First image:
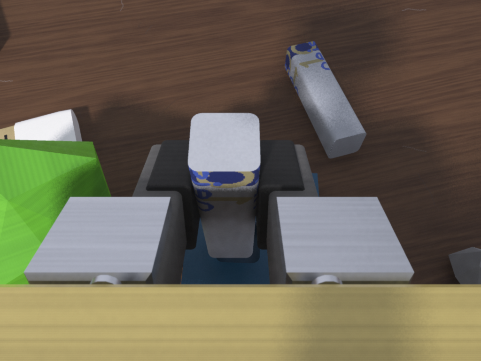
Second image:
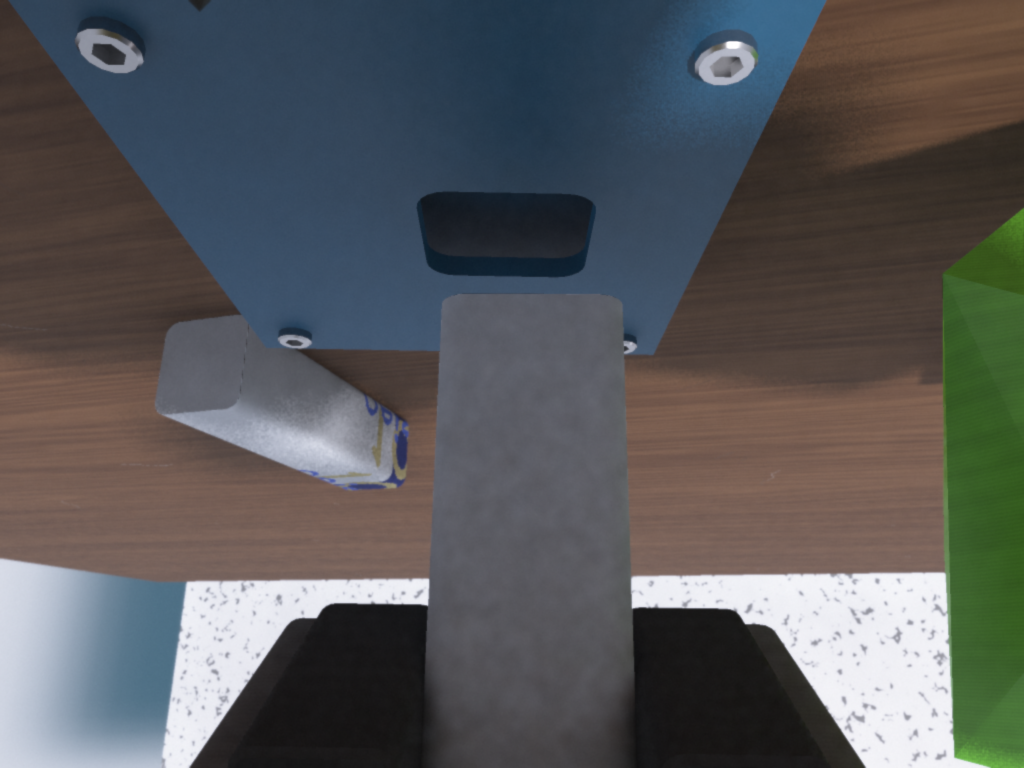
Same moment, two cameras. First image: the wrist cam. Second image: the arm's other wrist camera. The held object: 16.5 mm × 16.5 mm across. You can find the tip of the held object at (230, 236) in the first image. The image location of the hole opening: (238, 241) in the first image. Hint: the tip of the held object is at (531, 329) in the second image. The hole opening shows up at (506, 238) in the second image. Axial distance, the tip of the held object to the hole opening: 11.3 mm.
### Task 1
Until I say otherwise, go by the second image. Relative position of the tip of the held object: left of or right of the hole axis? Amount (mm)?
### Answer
2.7 mm right
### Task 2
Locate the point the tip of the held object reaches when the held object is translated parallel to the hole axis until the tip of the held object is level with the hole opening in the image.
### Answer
(532, 228)
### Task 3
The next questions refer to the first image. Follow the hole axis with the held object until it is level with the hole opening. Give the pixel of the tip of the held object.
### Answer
(231, 246)
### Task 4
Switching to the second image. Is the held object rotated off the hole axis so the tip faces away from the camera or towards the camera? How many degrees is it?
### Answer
0 deg
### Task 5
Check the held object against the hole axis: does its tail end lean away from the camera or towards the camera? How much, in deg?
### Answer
0 deg
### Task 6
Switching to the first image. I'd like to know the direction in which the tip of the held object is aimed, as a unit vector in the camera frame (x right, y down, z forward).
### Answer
[0.00, 0.48, 0.87]
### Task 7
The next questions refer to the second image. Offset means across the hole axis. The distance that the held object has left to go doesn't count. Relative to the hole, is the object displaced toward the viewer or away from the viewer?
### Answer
Toward the viewer
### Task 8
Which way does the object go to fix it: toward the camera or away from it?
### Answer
Away from the camera, 2.3 mm.
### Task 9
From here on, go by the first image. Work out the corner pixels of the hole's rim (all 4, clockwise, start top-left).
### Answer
(217, 220), (260, 221), (259, 263), (214, 262)
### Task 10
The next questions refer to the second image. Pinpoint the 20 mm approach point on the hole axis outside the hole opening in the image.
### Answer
(502, 420)
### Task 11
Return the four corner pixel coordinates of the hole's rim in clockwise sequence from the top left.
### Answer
(413, 190), (599, 194), (582, 277), (429, 275)
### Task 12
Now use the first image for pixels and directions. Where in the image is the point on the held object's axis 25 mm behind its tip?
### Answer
(228, 208)
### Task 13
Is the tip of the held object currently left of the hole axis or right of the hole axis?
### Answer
Left
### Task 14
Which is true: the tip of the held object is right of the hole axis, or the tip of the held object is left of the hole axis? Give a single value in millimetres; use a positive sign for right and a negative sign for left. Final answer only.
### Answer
-2.9
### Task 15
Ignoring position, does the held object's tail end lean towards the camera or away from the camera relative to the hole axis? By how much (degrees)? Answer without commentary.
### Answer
0 deg
